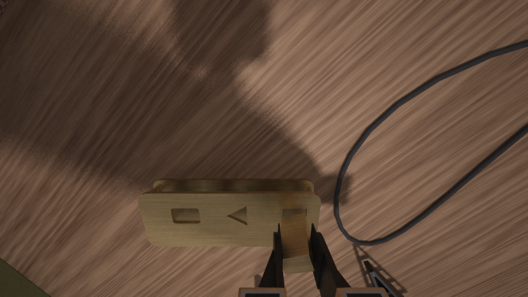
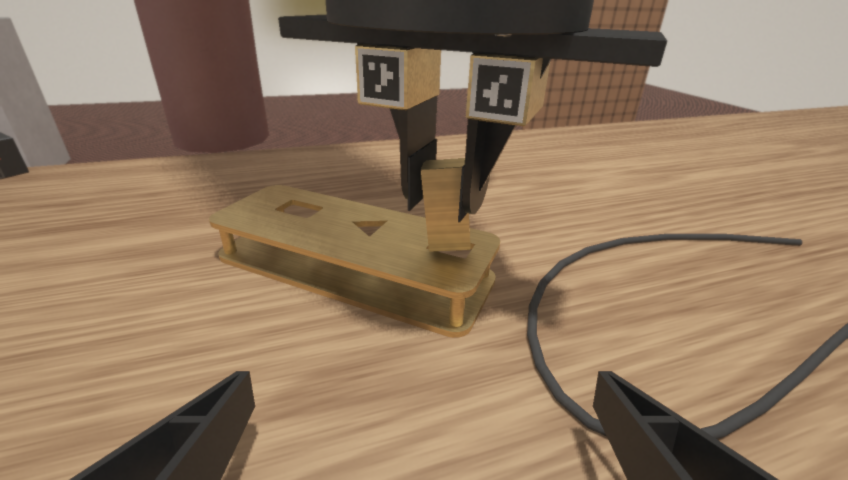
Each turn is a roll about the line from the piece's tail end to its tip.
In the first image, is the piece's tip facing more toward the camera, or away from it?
away
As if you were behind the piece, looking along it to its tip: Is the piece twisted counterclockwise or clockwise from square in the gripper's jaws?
counterclockwise
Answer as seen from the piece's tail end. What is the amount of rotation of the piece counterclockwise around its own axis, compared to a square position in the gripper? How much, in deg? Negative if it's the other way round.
19
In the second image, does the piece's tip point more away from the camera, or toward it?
away
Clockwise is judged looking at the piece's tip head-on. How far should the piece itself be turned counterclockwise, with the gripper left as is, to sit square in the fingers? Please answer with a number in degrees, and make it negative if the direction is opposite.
19
